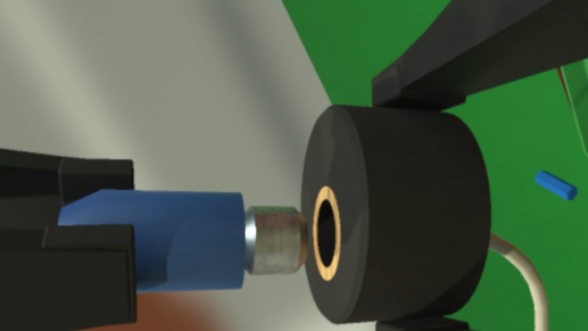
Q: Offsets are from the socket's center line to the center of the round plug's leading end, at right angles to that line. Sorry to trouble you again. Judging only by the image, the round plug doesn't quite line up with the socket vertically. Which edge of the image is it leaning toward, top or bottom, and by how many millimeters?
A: Bottom, 1.5 mm
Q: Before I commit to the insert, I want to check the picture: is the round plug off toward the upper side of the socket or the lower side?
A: It's off toward the lower side in the picture.
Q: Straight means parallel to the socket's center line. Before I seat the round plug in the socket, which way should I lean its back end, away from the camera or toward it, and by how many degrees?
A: Toward the camera, by 2 degrees.
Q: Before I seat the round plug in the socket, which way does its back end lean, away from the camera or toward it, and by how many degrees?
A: Away from the camera, by 2 degrees.
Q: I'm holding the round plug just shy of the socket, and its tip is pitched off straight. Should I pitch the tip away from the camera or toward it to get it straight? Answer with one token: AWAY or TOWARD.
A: AWAY
